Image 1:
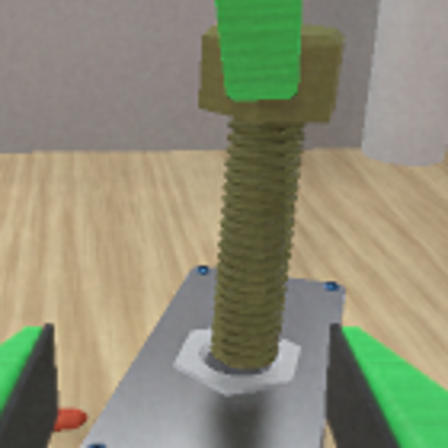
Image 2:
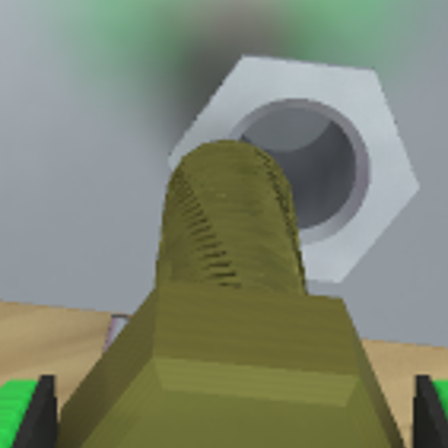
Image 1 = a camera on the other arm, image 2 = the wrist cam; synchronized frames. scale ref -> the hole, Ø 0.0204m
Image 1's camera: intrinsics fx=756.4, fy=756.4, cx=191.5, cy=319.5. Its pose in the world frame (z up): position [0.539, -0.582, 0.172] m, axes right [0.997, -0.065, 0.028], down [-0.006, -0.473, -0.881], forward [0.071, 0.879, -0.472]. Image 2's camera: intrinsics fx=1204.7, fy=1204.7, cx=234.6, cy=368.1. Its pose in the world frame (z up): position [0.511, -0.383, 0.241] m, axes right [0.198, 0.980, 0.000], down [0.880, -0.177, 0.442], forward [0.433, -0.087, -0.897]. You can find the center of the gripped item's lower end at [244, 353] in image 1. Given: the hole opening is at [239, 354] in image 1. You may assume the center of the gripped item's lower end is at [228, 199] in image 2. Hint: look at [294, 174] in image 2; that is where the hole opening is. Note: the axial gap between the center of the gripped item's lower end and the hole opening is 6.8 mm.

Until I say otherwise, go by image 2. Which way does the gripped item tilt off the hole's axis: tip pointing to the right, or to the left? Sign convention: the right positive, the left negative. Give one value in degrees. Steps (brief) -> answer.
Tip at [228, 199]
50 mm back along its center line: [231, 341]
If it were straight, that would be at [226, 332]
The difference has a component of 4.9 px to the right
At about 8.44 px/mm, that's 4.9 / 8.44 = 0.6 mm
Its back end leans asin(0.6 / 50) = 1° that way, so its tip points to the left
Answer: -1
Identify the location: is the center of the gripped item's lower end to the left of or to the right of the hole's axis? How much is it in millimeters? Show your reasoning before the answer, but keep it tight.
Tip at [228, 199], hole at [294, 174]
Gap along the axis ≈ 6.8 mm
Pushed straight in, it lands at [228, 185]
Its miss has a component of 66.1 px to the left
Scale that way ≈ 6.25 px/mm
Offset = 66.1 / 6.25 = 10.6 mm
Answer: 10.6 mm left
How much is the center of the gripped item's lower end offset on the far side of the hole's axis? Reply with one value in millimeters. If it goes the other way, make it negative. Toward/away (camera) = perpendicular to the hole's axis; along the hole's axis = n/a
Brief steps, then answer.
Image 2: tip at [228, 199], hole at [294, 174]
Image 1: tip at [244, 353], hole at [239, 354]
Let g be the gap along the axis, d the offset away from image 2's camera, and s the offset to the right in image 2
s ≈ -10.6 mm
In image 2 it looks 2.2 mm out along the axis: 0.3 g + 0.95 d + 0.09 s = 2.2
In image 1 it looks 0.5 mm out along the axis: 0.86 g + 0.01 d + 0.51 s = 0.5
Solving: g = 6.9 mm, d = 1.2 mm
Answer: 1.2
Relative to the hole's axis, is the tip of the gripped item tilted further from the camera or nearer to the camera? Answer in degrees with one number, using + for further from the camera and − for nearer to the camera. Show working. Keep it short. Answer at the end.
If it were straight, the gripped item would be seen about 18° from end-on
It's seen about 20° from end-on
Its back end leans 20 - 18 = 2° further from the camera, so its tip points nearer to the camera
Answer: -2
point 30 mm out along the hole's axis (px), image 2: [303, 239]
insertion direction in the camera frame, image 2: [0.00, -0.44, 0.90]
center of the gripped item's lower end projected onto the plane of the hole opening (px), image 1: [242, 373]
